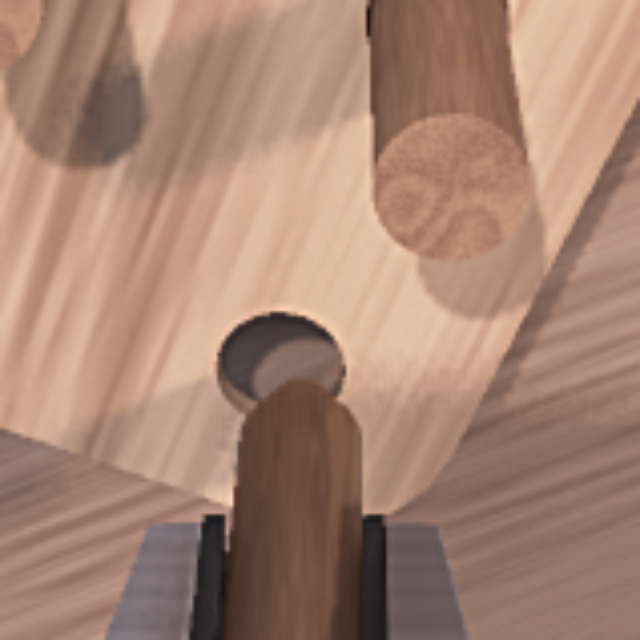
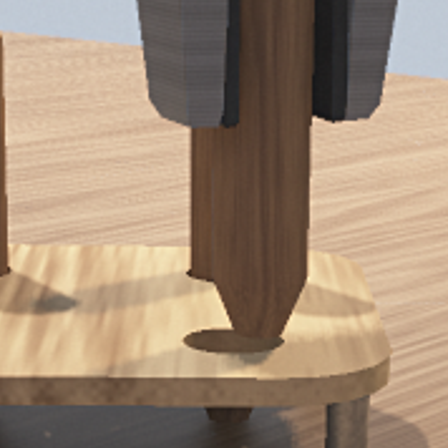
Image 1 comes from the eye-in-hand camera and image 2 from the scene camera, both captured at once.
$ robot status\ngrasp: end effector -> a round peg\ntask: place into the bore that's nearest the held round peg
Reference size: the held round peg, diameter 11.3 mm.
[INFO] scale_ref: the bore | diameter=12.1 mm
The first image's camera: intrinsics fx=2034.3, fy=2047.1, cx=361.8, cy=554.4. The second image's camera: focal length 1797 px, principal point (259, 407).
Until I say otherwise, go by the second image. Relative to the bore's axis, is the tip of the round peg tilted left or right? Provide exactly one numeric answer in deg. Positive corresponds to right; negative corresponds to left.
0

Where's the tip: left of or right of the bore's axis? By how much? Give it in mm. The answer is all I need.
3.0 mm right

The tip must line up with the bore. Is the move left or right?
left

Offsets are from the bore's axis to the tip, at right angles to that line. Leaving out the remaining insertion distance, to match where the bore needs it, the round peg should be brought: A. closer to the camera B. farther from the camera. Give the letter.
B

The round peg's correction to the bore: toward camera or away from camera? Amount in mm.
Away from camera, 1.7 mm.
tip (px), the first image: (302, 404)
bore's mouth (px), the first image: (280, 369)
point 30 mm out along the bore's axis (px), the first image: (268, 558)
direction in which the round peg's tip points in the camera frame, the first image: [0.00, -0.58, 0.81]
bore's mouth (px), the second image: (233, 340)
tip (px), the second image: (258, 332)
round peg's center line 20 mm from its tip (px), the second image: (261, 163)
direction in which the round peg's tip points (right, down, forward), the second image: [-0.02, 0.96, 0.29]
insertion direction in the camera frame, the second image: [-0.02, 0.96, 0.29]
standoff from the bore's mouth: 1.5 mm
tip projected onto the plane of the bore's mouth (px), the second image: (258, 344)
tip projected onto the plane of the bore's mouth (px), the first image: (302, 395)

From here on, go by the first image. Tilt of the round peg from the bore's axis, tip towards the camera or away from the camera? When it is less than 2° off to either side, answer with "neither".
neither

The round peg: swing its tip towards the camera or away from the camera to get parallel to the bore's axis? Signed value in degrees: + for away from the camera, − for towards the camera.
0

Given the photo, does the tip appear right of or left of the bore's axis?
right
